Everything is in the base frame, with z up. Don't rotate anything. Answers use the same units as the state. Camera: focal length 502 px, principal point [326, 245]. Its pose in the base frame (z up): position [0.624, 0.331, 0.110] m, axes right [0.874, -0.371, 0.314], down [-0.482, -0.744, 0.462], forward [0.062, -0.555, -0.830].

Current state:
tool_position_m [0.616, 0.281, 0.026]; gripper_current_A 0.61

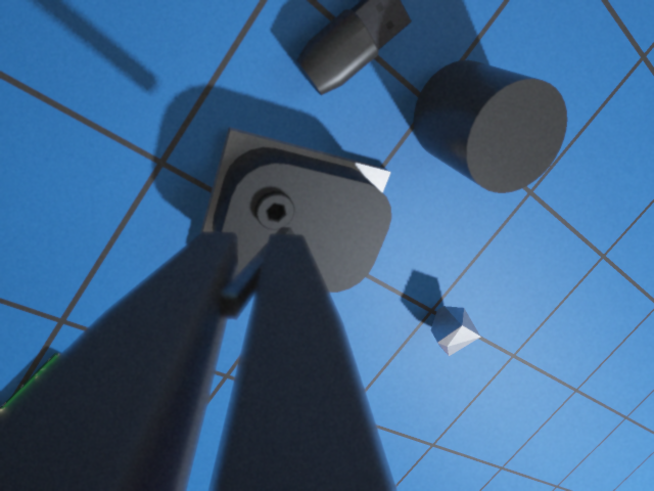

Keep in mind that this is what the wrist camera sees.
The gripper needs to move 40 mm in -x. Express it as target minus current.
[-0.040, 0.000, 0.000]
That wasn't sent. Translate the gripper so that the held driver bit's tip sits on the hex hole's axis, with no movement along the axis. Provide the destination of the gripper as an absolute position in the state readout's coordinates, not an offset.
[0.617, 0.281, 0.026]
